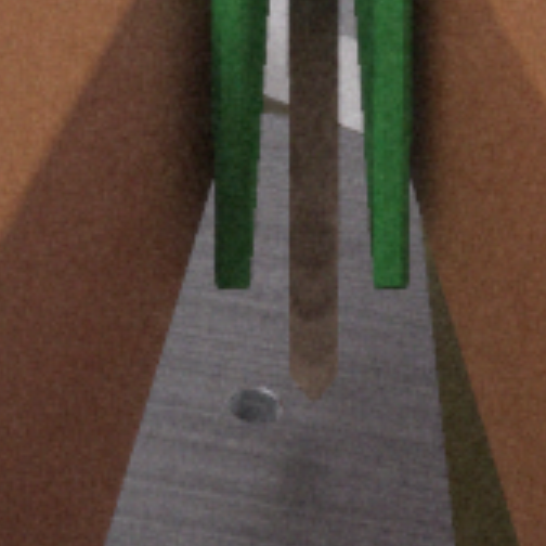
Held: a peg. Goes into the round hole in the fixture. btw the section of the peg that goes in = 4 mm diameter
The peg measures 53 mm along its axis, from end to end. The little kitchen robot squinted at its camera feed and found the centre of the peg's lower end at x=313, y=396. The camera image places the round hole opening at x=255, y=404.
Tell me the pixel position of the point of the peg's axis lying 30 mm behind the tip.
x=313, y=51

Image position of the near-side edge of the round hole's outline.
x=251, y=421

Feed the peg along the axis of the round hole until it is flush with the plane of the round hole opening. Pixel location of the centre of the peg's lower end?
x=310, y=417

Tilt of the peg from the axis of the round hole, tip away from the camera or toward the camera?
away

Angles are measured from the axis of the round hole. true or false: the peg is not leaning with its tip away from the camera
false

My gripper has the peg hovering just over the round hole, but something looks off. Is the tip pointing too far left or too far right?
Too far right.

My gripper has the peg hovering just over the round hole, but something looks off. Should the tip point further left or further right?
Further left.
